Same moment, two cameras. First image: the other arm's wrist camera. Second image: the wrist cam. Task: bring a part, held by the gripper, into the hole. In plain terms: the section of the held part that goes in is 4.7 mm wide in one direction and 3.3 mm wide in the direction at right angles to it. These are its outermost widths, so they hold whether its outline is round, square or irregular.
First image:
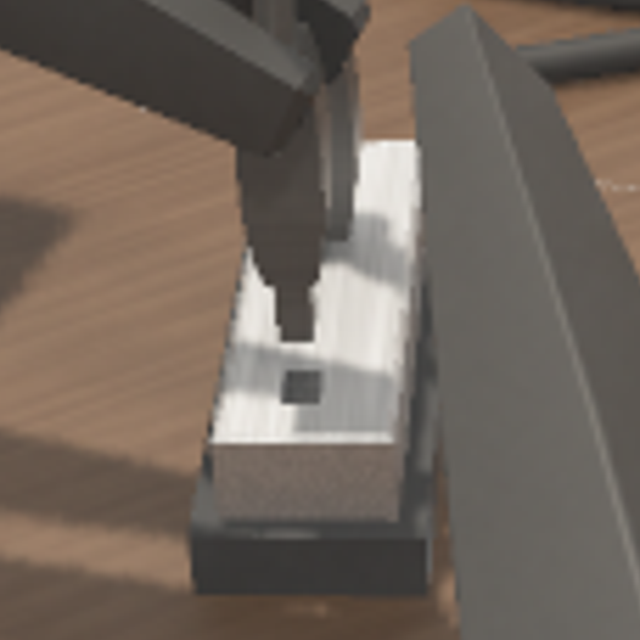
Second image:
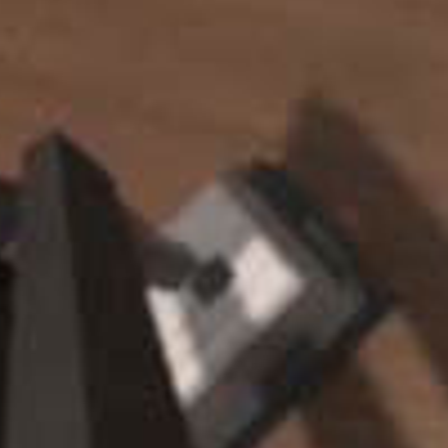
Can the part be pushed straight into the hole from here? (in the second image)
Yes. It's lined up and straight, so push it straight in.

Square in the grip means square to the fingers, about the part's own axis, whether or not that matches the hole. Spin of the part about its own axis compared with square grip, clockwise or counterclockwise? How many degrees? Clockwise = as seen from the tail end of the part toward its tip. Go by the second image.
Unclear from this view: probably between 5° counterclockwise and 33° counterclockwise. I'd look again from closer, or from another side.
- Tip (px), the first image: (297, 329)
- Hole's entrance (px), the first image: (301, 387)
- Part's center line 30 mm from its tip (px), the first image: (276, 49)
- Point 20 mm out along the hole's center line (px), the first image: (287, 211)
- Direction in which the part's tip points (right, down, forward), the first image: [0.11, 0.79, 0.60]
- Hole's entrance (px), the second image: (212, 280)
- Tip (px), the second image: (181, 269)
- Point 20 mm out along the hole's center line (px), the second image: (114, 254)
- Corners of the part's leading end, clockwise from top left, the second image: (187, 243), (204, 264), (175, 295), (158, 273)
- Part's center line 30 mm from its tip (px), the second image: (17, 224)
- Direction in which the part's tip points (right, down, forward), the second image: [0.60, 0.14, 0.79]
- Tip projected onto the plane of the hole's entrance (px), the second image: (213, 277)
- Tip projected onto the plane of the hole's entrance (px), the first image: (302, 389)
